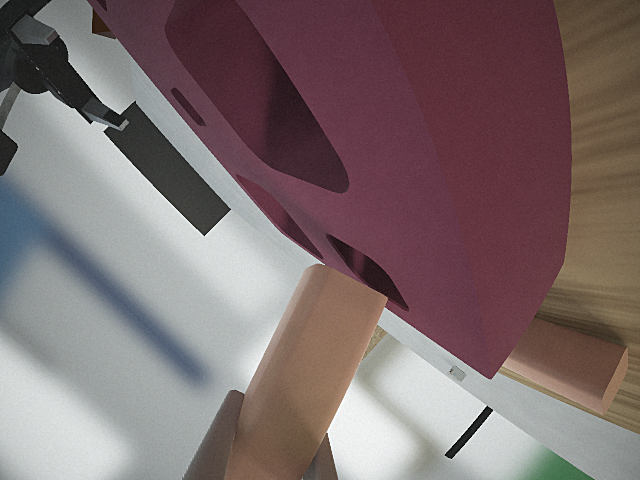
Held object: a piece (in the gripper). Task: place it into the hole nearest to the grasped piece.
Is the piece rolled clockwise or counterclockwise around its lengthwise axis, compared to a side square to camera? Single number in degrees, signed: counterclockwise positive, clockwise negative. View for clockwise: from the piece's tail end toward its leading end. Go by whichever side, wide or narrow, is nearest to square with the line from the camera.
-15
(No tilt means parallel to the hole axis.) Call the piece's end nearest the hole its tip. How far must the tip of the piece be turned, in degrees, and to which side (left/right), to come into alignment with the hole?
18 degrees, right
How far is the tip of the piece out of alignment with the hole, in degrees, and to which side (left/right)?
18 degrees, left
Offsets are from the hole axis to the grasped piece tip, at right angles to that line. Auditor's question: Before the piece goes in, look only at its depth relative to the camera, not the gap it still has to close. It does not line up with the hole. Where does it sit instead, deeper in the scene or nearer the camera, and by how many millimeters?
Deeper in the scene, 3.6 mm
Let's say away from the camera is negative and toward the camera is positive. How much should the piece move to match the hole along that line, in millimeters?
+3.6 mm
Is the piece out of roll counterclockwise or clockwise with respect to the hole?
Counterclockwise
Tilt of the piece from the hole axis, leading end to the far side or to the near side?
Far side
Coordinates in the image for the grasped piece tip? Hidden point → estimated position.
x=344, y=283
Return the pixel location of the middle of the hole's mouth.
x=367, y=273
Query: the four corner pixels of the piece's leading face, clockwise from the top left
x=302, y=270, x=319, y=261, x=393, y=299, x=362, y=300
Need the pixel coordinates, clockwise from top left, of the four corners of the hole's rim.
x=320, y=229, x=381, y=265, x=412, y=315, x=357, y=278
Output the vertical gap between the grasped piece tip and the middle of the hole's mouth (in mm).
6.8
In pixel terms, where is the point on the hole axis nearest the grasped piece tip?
x=352, y=289
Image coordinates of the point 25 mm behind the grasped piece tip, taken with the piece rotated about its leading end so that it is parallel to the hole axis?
x=289, y=341
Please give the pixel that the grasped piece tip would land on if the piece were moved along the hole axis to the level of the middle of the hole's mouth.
x=358, y=268
